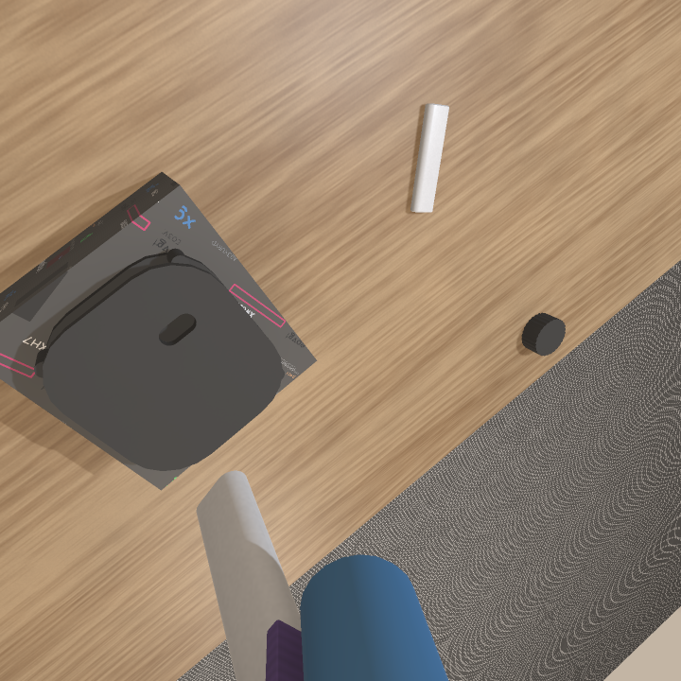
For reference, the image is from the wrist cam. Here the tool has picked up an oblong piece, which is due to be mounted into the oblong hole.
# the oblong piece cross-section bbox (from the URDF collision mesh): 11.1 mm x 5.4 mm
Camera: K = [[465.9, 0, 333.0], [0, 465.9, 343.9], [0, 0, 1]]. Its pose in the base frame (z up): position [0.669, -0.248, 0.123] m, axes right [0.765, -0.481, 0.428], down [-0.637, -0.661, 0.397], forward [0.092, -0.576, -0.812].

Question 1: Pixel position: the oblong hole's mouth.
(177, 329)
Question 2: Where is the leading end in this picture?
(221, 493)
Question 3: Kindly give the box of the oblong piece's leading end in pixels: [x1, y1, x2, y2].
[198, 471, 243, 515]
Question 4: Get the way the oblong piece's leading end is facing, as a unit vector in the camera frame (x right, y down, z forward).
[-0.41, -0.44, 0.80]
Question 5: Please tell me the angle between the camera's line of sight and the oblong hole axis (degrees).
23
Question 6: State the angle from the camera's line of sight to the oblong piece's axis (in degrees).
45
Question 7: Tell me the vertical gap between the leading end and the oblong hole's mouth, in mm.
65
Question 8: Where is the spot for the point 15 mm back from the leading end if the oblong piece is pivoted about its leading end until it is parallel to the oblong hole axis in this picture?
(244, 560)
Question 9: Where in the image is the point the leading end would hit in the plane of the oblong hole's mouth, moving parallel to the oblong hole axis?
(168, 345)
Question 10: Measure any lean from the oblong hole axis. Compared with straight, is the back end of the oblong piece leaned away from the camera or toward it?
Away from the camera
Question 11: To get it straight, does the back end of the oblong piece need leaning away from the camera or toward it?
Toward the camera
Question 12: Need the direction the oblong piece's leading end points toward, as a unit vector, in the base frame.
[0.04, 0.03, -1.00]
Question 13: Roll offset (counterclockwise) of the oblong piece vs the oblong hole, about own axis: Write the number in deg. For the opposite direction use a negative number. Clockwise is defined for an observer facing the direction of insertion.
17
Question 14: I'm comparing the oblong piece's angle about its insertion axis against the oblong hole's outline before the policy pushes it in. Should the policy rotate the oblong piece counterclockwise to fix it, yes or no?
No.
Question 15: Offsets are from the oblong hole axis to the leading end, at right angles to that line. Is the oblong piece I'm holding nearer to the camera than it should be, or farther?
It's farther than it should be.
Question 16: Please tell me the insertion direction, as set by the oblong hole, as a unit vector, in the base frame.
[0.00, 0.00, -1.00]
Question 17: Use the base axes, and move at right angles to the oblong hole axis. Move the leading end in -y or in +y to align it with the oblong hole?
+y
